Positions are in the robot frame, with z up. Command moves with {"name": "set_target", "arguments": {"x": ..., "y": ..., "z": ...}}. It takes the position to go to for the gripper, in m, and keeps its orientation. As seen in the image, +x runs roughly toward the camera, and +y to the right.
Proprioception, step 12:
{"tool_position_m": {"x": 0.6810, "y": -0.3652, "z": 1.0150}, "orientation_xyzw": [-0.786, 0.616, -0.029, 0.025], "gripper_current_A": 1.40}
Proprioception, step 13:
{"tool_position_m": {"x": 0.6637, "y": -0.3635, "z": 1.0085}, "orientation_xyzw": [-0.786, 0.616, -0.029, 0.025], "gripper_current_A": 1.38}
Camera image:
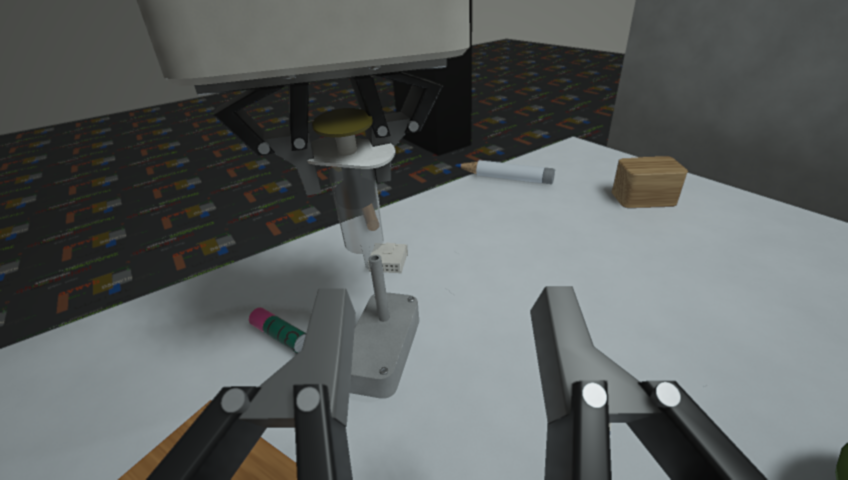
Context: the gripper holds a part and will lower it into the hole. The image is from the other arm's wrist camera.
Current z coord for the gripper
1.0085
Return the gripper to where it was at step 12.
{"name": "set_target", "arguments": {"x": 0.6810, "y": -0.3652, "z": 1.0150}}
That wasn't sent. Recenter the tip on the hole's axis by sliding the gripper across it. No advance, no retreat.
{"name": "set_target", "arguments": {"x": 0.6537, "y": -0.3603, "z": 1.0085}}
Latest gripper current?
1.38 A
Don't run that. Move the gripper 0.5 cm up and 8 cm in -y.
{"name": "set_target", "arguments": {"x": 0.6637, "y": -0.4435, "z": 1.0135}}
